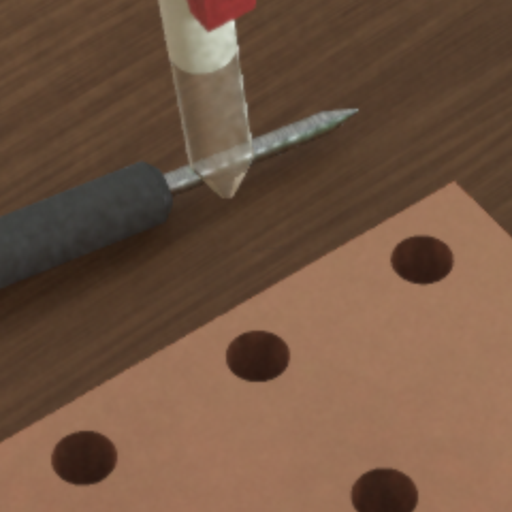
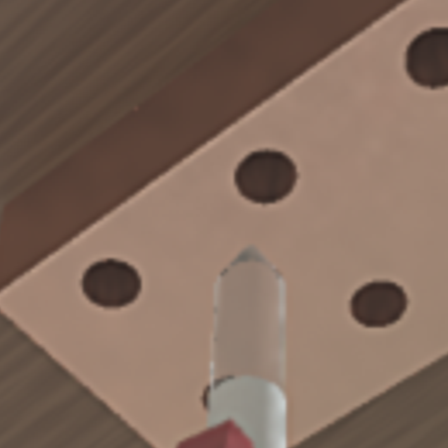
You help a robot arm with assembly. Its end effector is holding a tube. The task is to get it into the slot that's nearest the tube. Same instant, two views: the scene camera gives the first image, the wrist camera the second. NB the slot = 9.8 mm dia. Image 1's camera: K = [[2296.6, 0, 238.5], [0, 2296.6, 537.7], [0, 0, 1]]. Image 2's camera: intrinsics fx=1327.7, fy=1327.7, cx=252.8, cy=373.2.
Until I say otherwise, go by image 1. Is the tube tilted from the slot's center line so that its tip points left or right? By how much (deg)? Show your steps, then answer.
Tip at [226, 192]
30 mm back along its center line: [202, 47]
If it were straight, that would be at [220, 39]
The difference has a component of 18.1 px left
At about 7.7 px/mm, that's 18.1 / 7.7 = 2.4 mm
Its rear end leans asin(2.4 / 30) = 5° that way, so its tip points right
So: 5° right
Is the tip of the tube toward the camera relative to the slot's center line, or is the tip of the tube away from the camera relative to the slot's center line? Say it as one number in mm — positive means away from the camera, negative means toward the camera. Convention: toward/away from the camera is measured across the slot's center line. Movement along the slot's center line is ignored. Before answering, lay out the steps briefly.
Image 1: tip at [226, 192], slot at [257, 356]
Image 2: tip at [251, 251], slot at [265, 177]
Let g be the gap along the axis, d the offset away from image 1's camera, and s the offset to the right in image 1
s ≈ -3.7 mm
In image 1 it looks 23.1 mm out along the axis: 0.6 g + 0.8 d + 0.01 s = 23.1
In image 2 it looks 9.5 mm out along the axis: 0.51 g - 0.86 d + 0.06 s = 9.5
Solving: g = 30.0 mm, d = 6.5 mm
So: 6.5
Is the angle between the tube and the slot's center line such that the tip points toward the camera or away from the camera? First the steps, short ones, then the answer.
If it were straight, the tube would be seen about 41° from end-on
It's seen about 39° from end-on
Its rear end leans 41 - 39 = 2° toward the camera, so its tip points away from the camera
So: Away
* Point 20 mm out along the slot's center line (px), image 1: [255, 271]
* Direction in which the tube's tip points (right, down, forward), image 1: [0.10, 0.50, 0.86]
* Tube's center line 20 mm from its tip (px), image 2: [248, 348]
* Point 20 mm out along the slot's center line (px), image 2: [275, 248]
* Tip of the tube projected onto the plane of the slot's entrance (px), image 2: [239, 142]
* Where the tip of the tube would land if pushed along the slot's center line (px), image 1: [232, 323]
